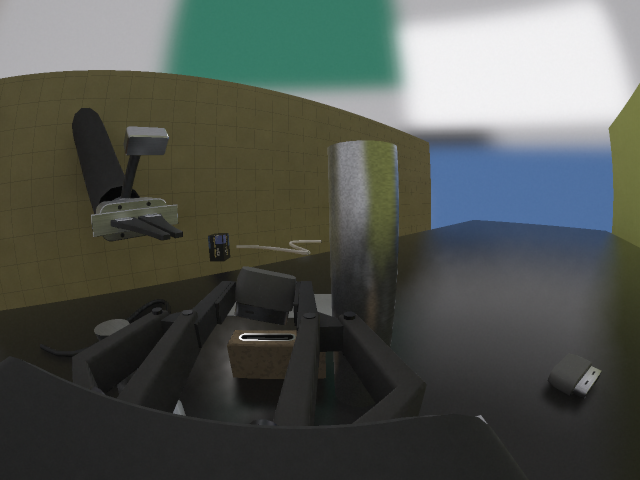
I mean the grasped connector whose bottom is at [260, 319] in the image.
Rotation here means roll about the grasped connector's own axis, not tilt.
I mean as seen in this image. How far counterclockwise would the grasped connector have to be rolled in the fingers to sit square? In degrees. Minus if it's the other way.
-8

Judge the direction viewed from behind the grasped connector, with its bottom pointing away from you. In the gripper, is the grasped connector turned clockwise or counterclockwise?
Counterclockwise
